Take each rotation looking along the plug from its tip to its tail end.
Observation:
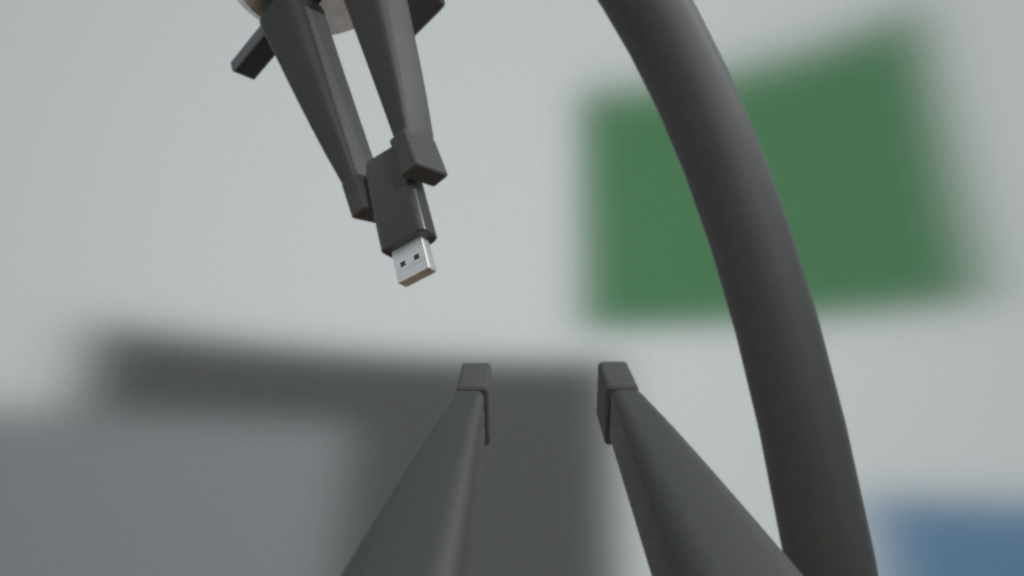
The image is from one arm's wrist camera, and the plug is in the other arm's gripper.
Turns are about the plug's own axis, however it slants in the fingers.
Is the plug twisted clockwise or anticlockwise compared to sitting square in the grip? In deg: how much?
12° clockwise
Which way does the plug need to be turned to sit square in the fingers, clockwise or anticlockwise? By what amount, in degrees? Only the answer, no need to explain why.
12° anticlockwise
